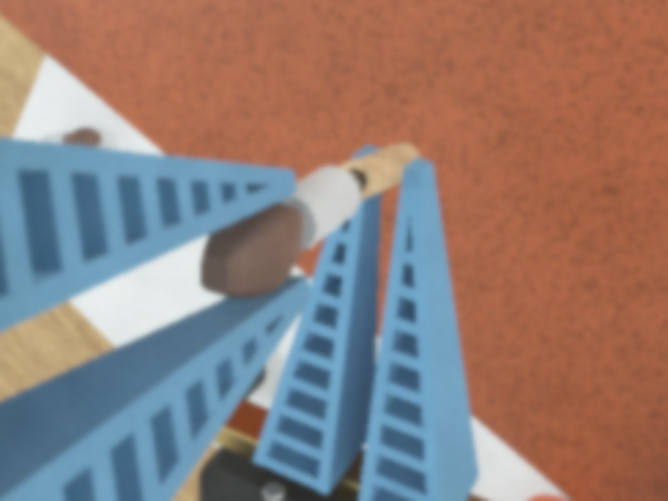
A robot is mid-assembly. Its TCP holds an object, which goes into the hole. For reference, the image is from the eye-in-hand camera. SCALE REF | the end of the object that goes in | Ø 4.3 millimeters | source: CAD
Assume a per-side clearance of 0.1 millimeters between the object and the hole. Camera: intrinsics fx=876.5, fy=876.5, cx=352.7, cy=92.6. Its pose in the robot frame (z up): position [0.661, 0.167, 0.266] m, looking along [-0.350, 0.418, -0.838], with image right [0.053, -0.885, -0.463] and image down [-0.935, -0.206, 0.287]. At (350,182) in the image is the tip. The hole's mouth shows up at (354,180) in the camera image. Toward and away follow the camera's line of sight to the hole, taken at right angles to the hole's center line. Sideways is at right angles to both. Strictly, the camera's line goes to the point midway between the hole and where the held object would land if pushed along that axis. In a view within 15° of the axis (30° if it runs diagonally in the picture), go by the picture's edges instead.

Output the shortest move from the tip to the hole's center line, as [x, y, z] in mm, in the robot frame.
[0.0, 0.0, 0.0]
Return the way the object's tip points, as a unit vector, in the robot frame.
[-0.11, 0.04, -0.99]
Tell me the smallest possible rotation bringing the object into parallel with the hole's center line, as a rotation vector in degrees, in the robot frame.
[-2, 6, 0]
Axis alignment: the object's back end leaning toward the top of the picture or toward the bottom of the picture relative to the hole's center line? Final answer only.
Down
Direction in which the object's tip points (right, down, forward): [0.42, -0.19, 0.89]
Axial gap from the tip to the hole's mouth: 2 mm
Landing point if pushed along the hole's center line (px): (354,180)
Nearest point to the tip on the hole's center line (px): (351,182)
